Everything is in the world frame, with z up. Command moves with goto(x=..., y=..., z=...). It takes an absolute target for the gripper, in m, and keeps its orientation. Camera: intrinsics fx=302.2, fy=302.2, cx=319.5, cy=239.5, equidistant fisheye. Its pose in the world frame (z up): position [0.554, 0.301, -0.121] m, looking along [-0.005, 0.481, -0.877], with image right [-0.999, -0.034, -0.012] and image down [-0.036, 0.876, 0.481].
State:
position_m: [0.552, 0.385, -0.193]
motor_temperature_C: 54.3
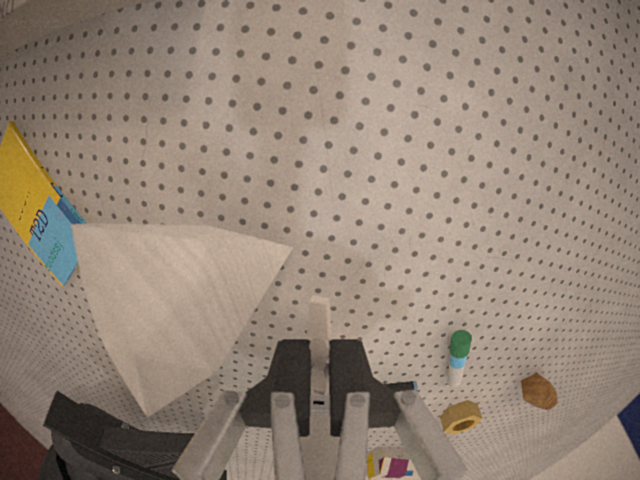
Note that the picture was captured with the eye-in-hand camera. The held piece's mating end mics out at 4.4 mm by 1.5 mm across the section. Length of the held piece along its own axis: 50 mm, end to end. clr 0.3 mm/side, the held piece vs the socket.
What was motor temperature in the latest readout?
54.3 C
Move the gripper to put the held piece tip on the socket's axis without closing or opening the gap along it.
goto(x=0.552, y=0.385, z=-0.195)
